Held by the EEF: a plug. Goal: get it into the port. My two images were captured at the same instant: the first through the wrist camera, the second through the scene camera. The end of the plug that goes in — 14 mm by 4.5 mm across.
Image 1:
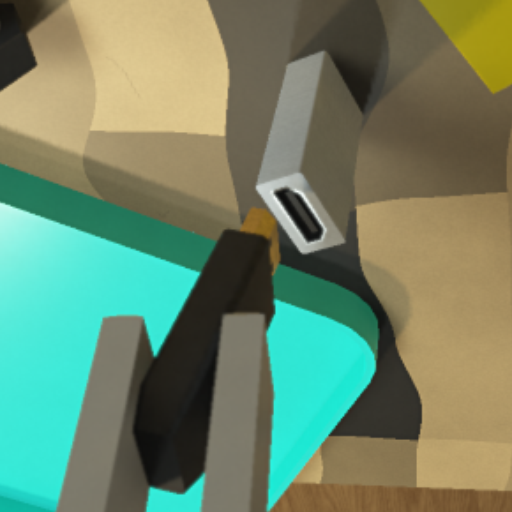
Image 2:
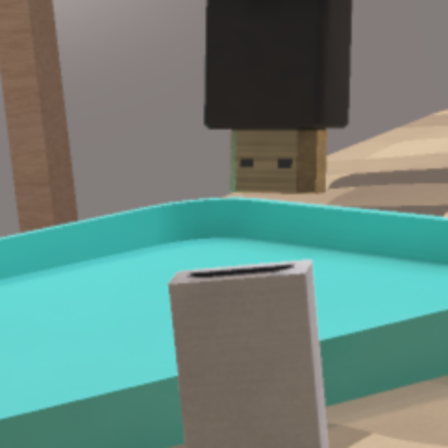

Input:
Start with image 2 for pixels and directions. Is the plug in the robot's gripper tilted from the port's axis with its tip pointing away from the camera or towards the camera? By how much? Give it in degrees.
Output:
towards, 6 degrees

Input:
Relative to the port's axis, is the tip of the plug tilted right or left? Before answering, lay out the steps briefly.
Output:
Tip at (273, 193)
20 mm back along its center line: (277, 49)
If it were straight, that would be at (260, 51)
The difference has a component of 17.1 px right
At about 7.32 px/mm, that's 17.1 / 7.32 = 2.3 mm
Its rear end leans asin(2.3 / 20) = 7° that way, so its tip points left
Answer: left

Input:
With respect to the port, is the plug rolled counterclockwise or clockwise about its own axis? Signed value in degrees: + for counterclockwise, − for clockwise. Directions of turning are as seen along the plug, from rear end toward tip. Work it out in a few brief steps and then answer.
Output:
Across its tip, its midline runs from (231, 192) to (317, 194)
Matched to the port, that would run from (224, 192) to (324, 193)
So it's rolled about 25° clockwise
Answer: -25

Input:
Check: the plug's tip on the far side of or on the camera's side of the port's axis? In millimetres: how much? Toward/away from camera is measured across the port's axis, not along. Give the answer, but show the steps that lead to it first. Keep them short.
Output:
Image 2: tip at (273, 193), port at (240, 272)
Image 1: tip at (266, 237), port at (301, 215)
Let g be the gap along the axis, d the offset away from image 2's camera, and s the offset to the right in image 2
s ≈ 5.7 mm
In image 2 it looks 10.6 mm out along the axis: 0.98 g + 0.18 d = 10.6
In image 1 it looks -5.3 mm across the axis (right is positive): -0.72 d - 0.69 s = -5.3
Solving: g = 10.5 mm, d = 1.9 mm
Answer: far side, 1.9 mm
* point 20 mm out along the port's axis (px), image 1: (286, 293)
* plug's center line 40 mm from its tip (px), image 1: (182, 414)
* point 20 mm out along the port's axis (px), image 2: (226, 132)
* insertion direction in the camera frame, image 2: [0.14, 0.96, 0.24]
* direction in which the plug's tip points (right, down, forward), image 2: [0.01, 0.99, 0.16]
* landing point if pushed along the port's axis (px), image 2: (280, 265)
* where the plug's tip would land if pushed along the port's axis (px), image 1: (275, 199)
